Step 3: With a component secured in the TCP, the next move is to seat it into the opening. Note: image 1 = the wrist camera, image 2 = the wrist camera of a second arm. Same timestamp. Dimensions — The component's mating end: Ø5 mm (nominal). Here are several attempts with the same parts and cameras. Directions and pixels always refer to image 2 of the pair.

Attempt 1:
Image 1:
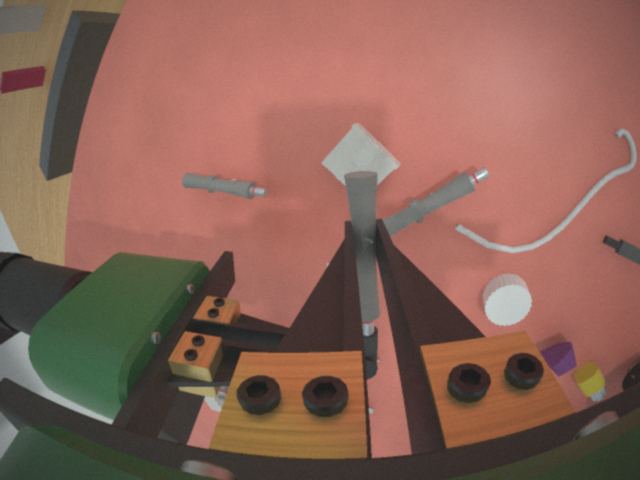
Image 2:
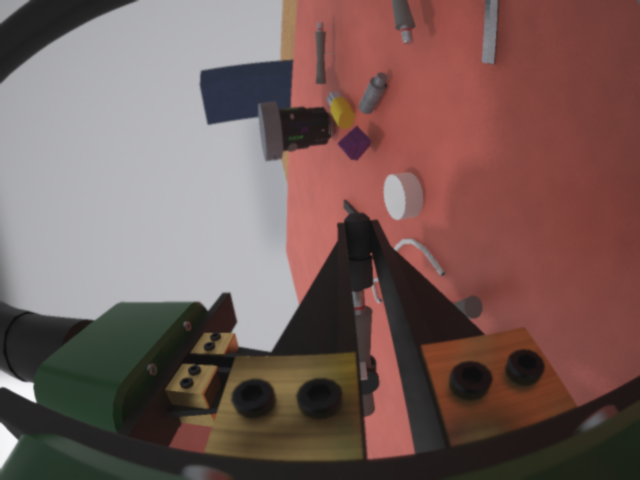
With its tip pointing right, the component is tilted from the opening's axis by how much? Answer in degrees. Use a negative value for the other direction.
-1
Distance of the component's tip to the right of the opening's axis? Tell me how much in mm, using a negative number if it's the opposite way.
-1.6
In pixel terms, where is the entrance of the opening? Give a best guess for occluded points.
[361, 284]
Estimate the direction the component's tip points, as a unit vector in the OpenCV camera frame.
[-0.11, -0.96, -0.25]

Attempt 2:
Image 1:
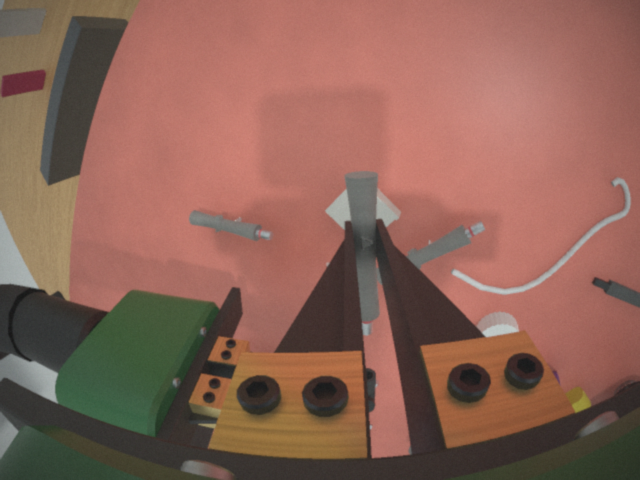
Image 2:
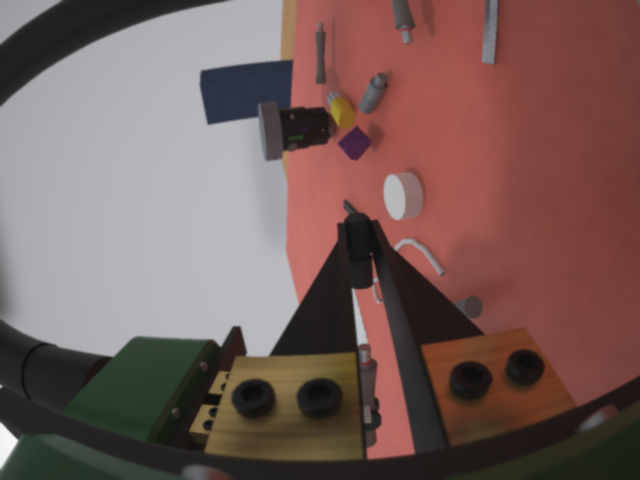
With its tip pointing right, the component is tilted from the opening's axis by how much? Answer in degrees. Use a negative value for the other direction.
0
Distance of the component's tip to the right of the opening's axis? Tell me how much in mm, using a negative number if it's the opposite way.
-0.1
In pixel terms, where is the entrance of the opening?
[361, 284]
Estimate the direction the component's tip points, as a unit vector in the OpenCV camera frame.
[-0.10, -0.96, -0.26]

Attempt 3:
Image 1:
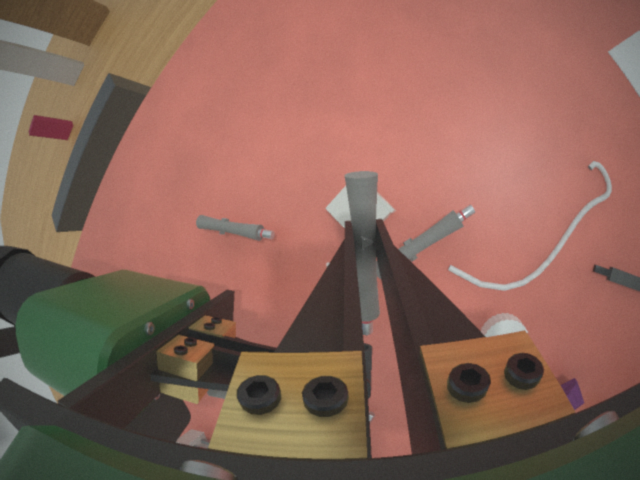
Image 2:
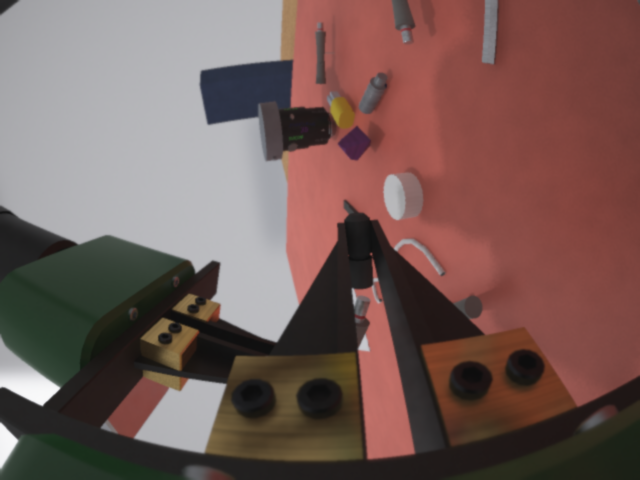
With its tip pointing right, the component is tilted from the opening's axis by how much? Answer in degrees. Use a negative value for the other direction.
+19
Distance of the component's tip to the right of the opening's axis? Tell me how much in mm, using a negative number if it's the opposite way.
+0.6
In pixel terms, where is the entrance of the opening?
[361, 284]
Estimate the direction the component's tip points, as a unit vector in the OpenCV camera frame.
[0.24, -0.94, -0.23]

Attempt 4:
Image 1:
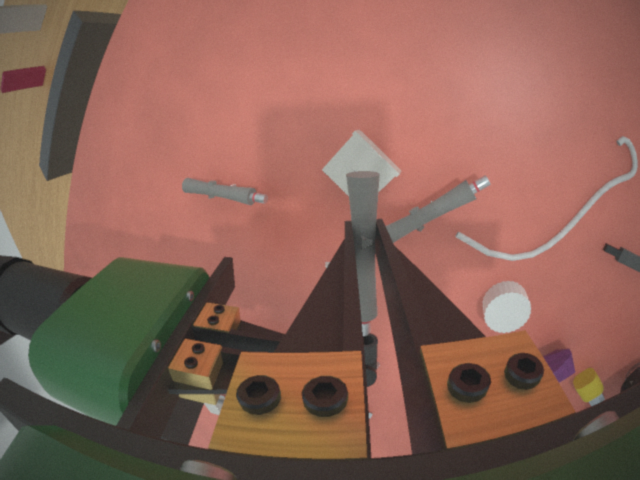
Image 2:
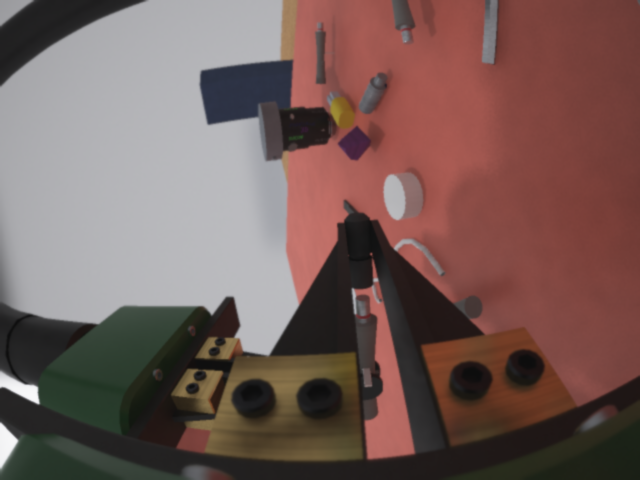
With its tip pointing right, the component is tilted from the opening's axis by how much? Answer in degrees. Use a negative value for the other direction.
0
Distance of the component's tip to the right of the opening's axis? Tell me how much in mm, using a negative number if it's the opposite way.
+0.1
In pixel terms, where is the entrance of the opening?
[361, 284]
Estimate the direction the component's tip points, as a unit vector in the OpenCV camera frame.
[-0.11, -0.96, -0.28]

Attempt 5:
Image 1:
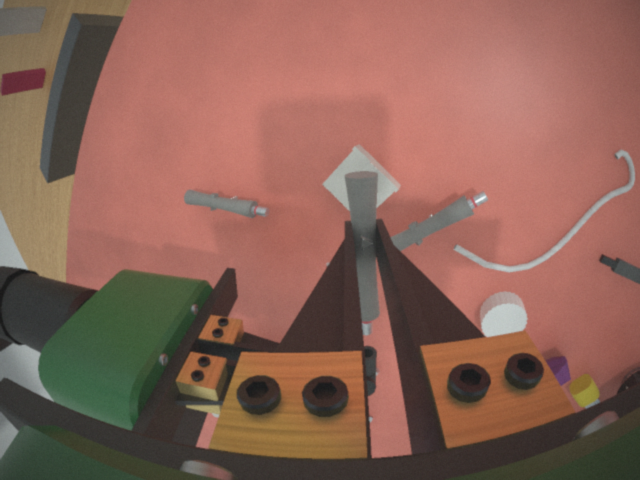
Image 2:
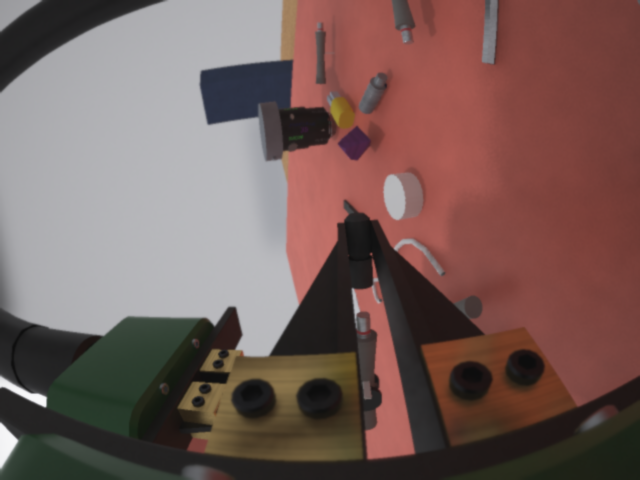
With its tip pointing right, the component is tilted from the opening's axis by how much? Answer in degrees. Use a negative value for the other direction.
0
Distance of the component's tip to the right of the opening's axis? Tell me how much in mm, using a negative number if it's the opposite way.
0.0
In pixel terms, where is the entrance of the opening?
[361, 284]
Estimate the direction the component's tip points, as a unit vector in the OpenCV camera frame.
[-0.10, -0.96, -0.26]
